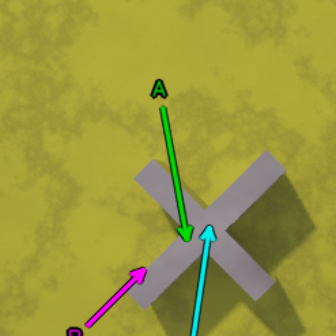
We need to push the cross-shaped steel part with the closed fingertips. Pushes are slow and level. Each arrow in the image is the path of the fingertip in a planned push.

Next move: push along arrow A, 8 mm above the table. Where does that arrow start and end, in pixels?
From (162, 108) to (187, 239)

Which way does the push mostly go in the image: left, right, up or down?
down

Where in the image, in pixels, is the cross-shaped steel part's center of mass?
(208, 229)

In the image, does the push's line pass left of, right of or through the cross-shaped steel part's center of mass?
Left of it

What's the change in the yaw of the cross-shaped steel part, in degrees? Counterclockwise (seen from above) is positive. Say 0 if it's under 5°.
40
